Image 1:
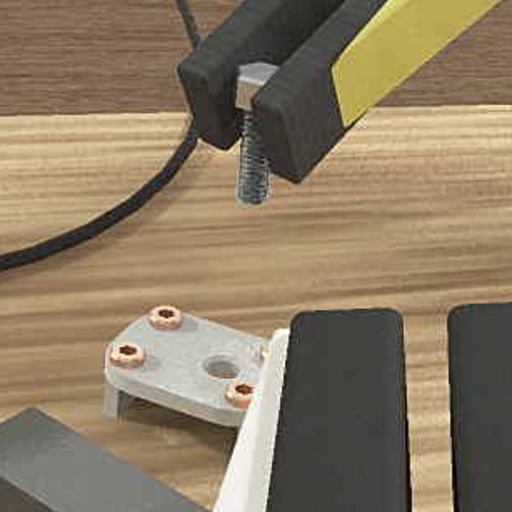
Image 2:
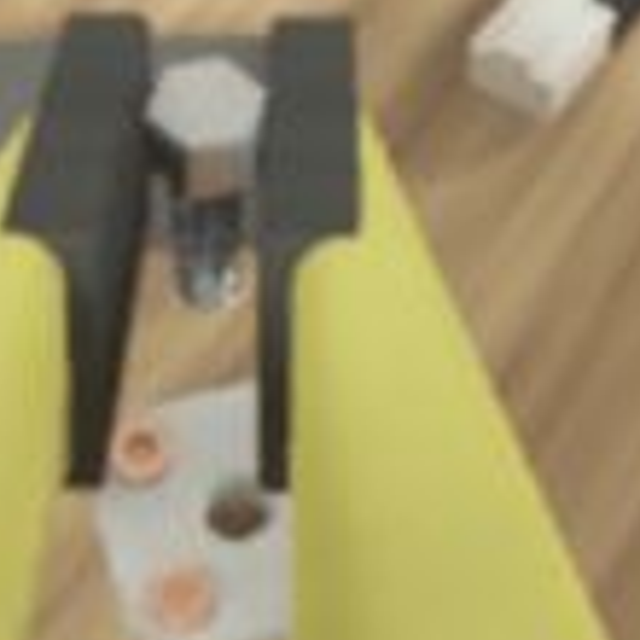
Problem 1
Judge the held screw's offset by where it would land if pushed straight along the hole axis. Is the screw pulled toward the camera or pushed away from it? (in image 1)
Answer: pulled
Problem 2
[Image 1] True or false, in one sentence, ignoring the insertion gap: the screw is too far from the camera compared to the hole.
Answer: False, it is not too far from the camera.
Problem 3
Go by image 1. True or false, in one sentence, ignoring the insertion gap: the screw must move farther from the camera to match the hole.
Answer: True, it must move farther from the camera.
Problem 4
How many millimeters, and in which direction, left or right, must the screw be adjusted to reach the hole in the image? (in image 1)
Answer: 1.6 mm, left
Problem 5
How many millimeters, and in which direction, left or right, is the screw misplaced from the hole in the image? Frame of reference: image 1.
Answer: 1.6 mm, right
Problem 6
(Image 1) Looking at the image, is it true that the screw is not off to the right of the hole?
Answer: No
